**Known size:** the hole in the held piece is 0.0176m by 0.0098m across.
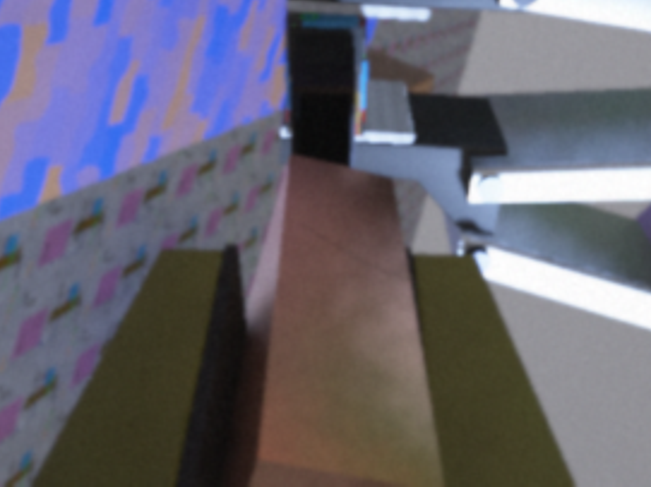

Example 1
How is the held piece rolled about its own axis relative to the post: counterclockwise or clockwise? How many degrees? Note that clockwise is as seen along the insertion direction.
clockwise, 14.5 deg
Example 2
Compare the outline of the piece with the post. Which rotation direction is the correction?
Counterclockwise
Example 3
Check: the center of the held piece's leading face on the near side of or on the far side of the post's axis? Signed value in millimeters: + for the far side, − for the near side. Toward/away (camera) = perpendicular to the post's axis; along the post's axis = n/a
6.3
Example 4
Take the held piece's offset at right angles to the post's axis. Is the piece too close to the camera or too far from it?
Too far
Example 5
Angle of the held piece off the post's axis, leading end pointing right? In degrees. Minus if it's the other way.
-1.0
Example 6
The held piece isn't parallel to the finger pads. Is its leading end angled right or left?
left
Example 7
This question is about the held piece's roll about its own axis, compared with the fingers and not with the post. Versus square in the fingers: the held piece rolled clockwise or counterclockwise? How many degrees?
clockwise, 14.4 deg
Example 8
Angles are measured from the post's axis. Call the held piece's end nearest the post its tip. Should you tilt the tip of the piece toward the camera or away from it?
toward
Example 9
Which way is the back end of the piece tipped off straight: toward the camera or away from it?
The back end is tipped toward the camera.
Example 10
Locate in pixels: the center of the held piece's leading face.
(319, 236)
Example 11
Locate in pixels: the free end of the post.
(322, 140)
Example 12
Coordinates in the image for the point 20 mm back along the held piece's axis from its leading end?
(315, 424)
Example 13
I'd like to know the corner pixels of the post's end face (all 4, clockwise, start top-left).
(289, 85), (356, 86), (354, 191), (291, 191)
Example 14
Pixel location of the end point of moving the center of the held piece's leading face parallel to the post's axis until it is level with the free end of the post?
(321, 181)
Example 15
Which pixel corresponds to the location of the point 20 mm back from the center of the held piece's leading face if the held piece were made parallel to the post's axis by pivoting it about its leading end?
(310, 439)
